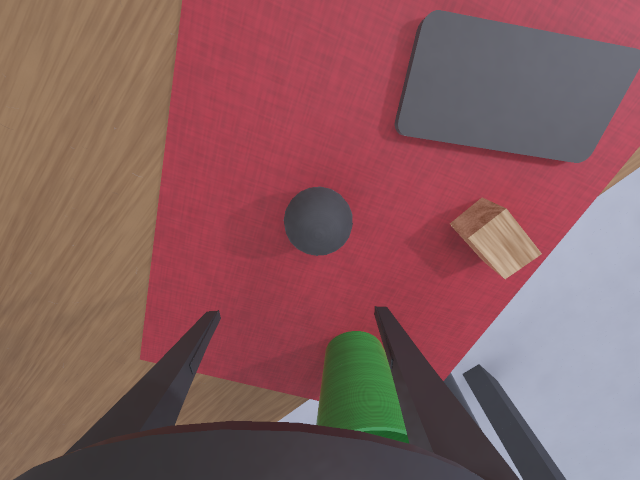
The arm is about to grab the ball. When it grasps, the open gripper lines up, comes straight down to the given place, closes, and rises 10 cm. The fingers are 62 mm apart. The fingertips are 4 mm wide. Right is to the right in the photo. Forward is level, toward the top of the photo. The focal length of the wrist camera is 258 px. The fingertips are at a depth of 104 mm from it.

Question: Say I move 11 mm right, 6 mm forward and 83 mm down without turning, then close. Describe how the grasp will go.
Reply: It's held firmly, and lifts cleanly.

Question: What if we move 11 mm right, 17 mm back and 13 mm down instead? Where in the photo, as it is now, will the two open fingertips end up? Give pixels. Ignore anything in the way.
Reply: (258, 324) and (389, 321)

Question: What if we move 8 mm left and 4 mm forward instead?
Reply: (198, 305) and (355, 301)
